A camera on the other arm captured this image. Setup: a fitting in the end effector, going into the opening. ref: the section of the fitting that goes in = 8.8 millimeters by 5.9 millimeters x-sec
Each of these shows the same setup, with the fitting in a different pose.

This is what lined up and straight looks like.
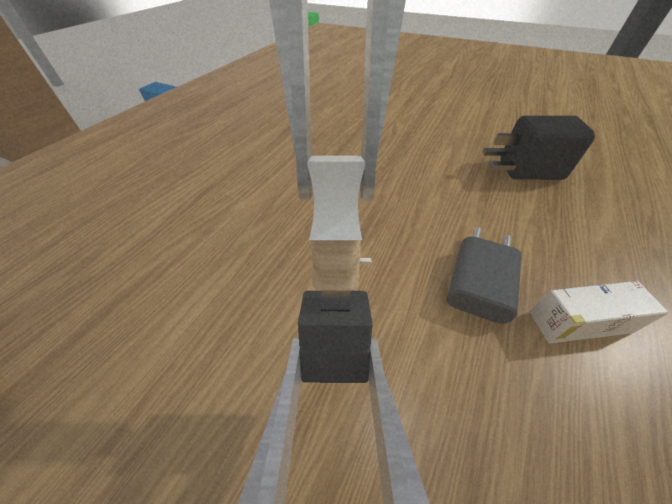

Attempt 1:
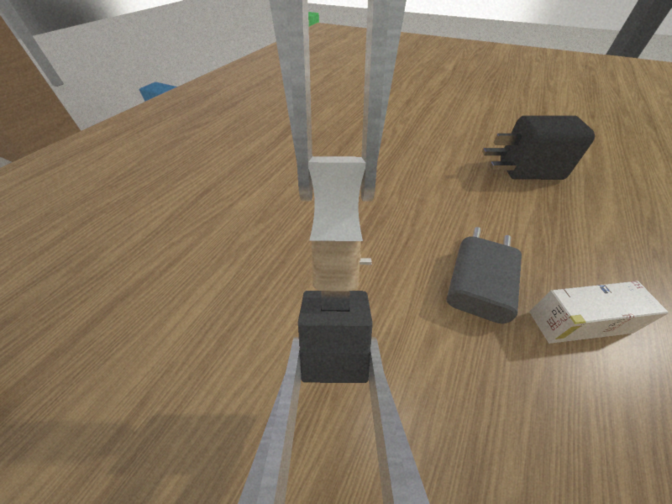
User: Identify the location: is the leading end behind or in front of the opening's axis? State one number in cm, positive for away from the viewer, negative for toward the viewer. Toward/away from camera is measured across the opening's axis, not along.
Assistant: 0.0
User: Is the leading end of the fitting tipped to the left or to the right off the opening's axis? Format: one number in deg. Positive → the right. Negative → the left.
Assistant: 0
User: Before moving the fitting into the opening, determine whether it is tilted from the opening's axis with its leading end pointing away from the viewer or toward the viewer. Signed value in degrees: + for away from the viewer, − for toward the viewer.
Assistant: 0
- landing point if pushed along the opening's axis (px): (335, 305)
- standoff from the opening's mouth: 0.0 cm

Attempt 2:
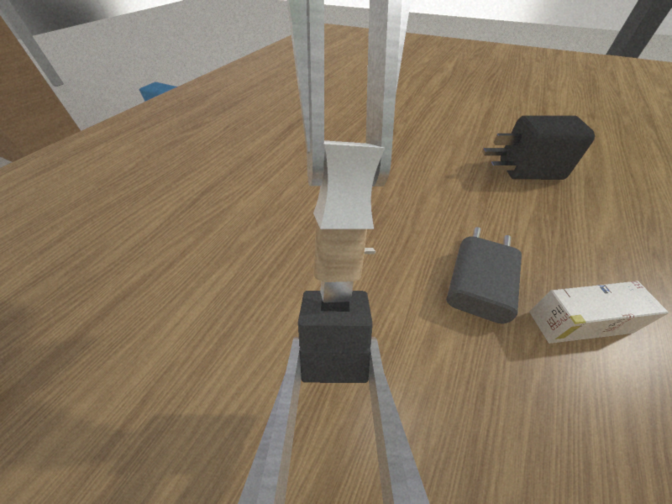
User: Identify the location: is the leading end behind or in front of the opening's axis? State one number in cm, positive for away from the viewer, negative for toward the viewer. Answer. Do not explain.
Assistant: -0.1
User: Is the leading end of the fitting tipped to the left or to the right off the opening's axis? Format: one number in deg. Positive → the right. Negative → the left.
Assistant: -4
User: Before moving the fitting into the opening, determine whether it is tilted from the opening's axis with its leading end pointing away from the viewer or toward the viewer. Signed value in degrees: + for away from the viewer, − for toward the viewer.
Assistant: 0
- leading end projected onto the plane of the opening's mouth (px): (335, 308)
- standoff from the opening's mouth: 0.4 cm

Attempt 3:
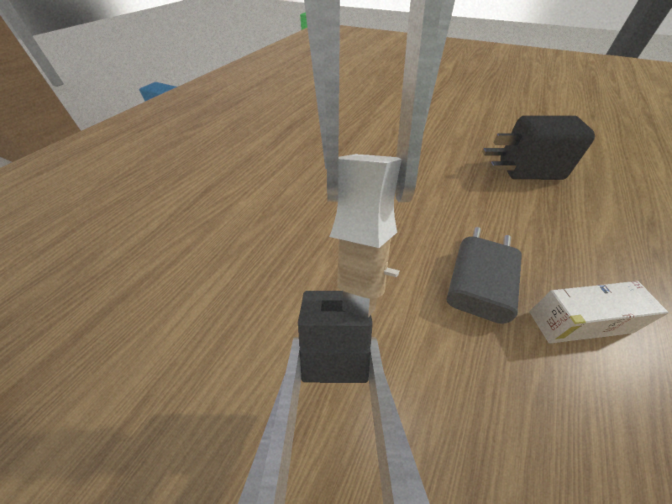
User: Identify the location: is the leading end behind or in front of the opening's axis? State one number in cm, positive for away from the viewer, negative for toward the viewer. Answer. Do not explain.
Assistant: -0.3
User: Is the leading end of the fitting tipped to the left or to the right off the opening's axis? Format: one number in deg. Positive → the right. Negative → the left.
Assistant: -1
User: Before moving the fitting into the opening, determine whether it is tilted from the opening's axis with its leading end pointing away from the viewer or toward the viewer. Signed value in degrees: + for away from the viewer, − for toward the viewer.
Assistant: 0
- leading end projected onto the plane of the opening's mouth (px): (358, 312)
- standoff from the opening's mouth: 0.1 cm

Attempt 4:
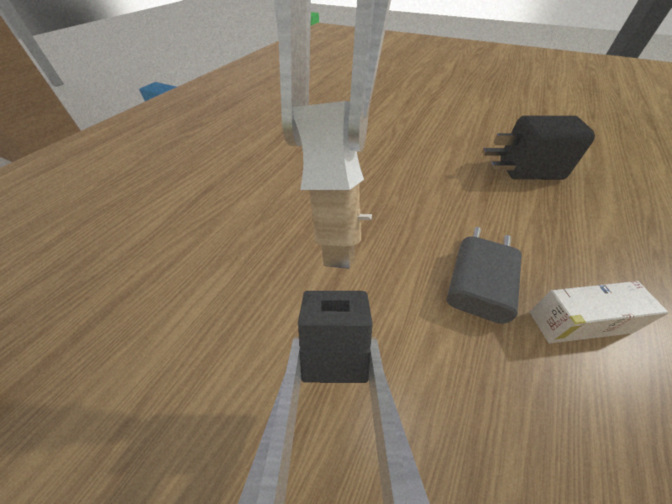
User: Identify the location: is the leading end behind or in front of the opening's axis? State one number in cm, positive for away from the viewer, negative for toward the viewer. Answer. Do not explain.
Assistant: 0.5
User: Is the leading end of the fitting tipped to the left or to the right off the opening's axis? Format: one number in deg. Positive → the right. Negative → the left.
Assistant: 5
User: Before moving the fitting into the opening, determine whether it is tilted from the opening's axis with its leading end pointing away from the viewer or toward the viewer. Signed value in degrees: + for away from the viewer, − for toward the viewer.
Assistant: 0
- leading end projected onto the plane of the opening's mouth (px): (339, 297)
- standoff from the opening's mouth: 1.3 cm

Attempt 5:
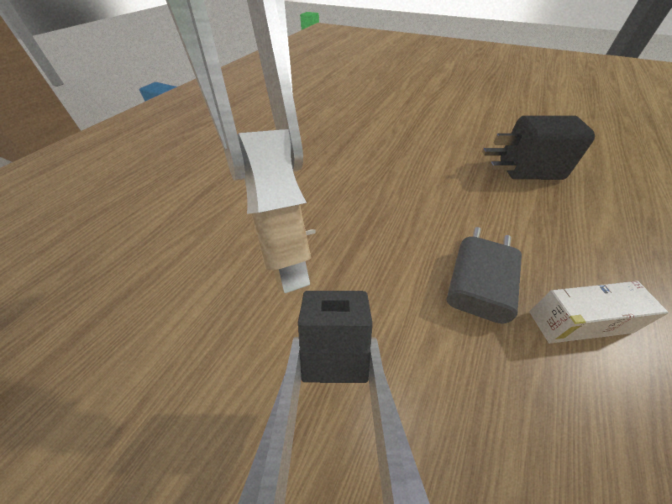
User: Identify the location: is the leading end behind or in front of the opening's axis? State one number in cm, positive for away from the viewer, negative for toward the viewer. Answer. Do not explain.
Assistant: 0.1
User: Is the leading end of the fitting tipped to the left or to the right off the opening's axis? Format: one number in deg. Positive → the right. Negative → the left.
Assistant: 10
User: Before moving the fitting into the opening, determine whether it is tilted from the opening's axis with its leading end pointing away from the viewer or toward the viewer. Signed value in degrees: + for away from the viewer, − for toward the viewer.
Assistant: -13
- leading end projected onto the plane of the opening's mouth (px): (295, 304)
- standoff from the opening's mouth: 0.7 cm

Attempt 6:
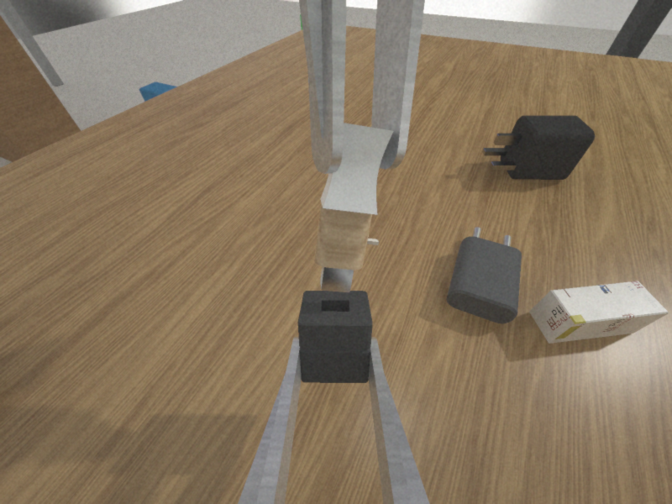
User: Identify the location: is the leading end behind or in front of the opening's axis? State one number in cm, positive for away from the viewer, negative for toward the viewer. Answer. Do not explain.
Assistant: -0.2
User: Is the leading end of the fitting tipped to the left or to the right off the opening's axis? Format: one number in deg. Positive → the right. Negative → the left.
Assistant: -8
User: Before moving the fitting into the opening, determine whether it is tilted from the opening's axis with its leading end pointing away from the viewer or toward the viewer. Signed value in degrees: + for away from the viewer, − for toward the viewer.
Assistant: -4
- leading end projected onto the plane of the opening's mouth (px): (334, 309)
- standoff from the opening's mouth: 0.8 cm

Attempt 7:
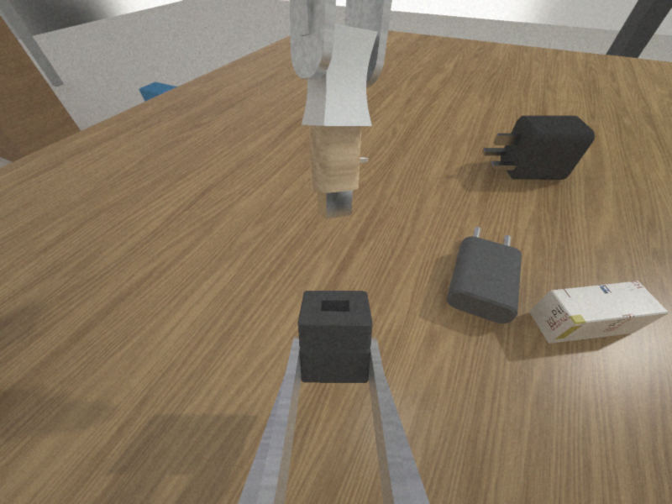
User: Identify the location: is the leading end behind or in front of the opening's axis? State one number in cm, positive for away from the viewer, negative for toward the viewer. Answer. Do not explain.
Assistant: 0.8
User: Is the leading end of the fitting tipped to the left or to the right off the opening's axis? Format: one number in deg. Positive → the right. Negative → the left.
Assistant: 0
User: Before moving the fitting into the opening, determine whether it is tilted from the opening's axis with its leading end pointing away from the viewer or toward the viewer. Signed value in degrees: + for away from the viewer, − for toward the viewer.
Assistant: 1
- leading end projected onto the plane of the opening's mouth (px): (334, 292)
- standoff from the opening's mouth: 2.8 cm
